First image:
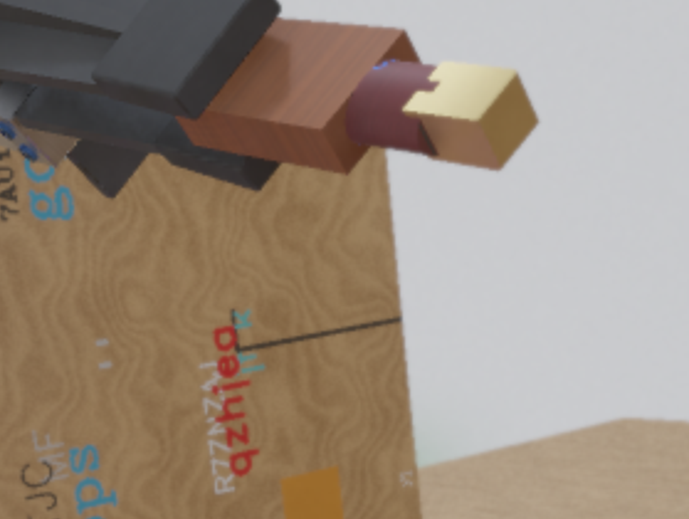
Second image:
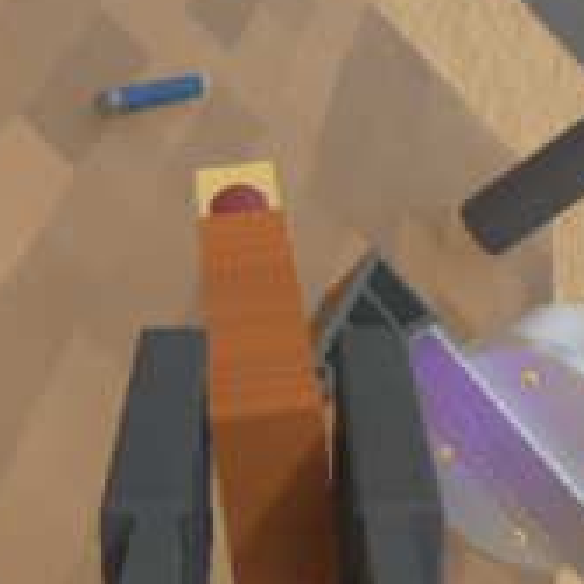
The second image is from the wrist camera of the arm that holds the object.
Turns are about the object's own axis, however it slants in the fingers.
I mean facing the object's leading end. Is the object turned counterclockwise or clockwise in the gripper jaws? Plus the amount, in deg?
clockwise, 6 deg

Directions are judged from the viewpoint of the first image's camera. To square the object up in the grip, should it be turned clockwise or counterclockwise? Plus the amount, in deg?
counterclockwise, 6 deg

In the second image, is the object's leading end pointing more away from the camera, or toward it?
away
